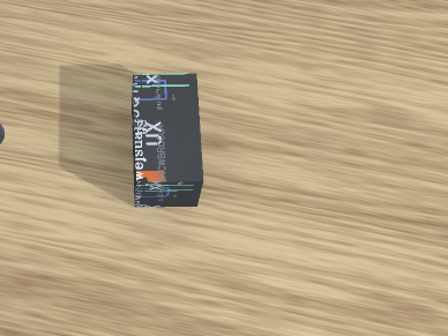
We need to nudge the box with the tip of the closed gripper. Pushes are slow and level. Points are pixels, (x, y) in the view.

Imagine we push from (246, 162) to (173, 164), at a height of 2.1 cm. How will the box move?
It slides, and turns clockwise by about 40° (seen from above).

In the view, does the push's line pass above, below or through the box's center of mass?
Below it

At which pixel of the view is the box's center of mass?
(165, 140)

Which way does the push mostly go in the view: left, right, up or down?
left
